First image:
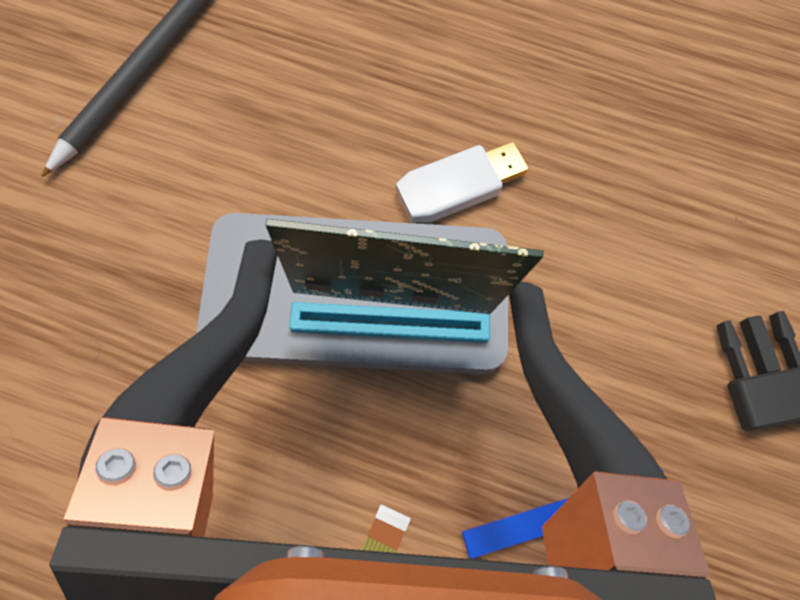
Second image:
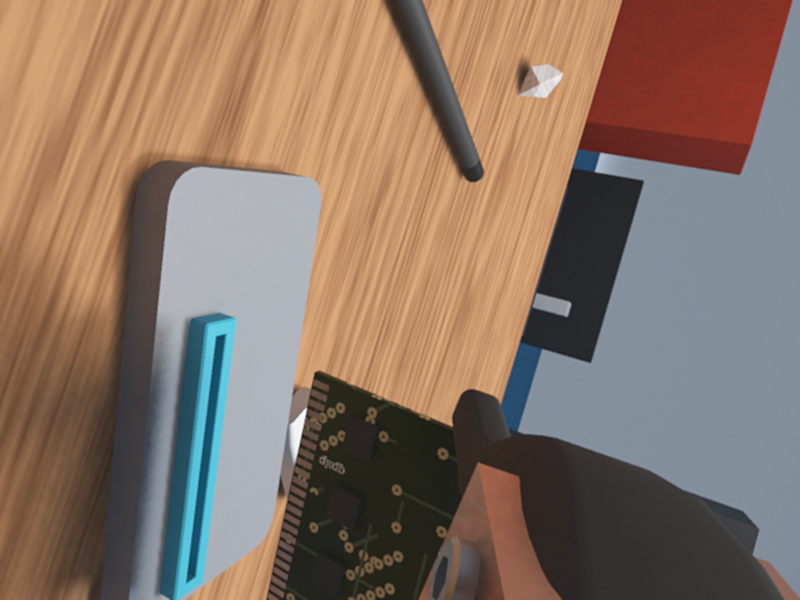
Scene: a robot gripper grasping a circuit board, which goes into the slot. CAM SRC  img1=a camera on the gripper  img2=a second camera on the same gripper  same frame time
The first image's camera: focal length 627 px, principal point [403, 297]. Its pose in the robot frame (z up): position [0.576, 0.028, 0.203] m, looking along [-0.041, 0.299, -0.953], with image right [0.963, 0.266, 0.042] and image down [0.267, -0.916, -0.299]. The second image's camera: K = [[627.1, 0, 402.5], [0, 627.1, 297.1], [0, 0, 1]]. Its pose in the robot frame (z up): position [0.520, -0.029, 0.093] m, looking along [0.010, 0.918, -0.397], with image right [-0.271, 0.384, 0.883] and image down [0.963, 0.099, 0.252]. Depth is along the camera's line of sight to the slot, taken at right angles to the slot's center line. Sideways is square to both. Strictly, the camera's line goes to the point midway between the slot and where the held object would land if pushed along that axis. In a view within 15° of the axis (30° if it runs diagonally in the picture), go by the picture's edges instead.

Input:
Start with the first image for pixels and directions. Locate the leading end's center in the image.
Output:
[392, 301]
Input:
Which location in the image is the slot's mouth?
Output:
[390, 320]
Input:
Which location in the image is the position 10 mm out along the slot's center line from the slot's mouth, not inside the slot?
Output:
[391, 311]
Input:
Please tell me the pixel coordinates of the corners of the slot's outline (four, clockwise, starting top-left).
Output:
[300, 311], [480, 321], [480, 329], [299, 319]
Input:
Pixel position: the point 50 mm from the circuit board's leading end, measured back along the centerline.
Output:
[404, 243]
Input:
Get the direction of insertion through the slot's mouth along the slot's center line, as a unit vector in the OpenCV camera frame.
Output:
[-0.04, 0.30, 0.95]
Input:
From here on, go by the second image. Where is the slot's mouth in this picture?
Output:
[205, 463]
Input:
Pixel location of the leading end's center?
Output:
[288, 503]
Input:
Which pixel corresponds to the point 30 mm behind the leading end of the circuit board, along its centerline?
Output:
[419, 577]
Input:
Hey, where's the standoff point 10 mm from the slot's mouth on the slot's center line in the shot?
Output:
[242, 481]
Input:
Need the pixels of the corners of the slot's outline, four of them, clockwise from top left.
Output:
[216, 336], [226, 334], [195, 577], [186, 584]
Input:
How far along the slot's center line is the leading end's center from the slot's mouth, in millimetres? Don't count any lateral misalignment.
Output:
21.7 mm
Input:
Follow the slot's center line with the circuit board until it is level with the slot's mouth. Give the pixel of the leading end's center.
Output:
[204, 464]
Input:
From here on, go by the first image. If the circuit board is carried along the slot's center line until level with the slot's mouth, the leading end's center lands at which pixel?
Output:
[390, 321]
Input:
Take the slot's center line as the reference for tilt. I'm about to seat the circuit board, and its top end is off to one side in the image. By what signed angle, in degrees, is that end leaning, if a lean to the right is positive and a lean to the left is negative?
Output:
2°
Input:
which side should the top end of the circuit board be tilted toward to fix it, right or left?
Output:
left
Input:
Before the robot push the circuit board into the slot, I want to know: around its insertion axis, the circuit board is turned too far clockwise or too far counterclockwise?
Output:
Too far clockwise
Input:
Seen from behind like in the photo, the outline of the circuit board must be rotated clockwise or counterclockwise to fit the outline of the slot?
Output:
counterclockwise
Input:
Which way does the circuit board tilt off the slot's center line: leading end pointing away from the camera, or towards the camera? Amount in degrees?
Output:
Away, 3 degrees
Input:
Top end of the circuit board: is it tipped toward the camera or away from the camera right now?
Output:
toward
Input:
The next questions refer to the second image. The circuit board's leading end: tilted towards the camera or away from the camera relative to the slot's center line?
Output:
Away
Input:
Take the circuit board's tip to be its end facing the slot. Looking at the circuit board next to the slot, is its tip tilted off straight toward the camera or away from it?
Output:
Its tip is tilted off away from the camera.
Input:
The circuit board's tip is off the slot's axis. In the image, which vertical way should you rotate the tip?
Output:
Down
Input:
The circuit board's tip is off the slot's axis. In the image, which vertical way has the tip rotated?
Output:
Up
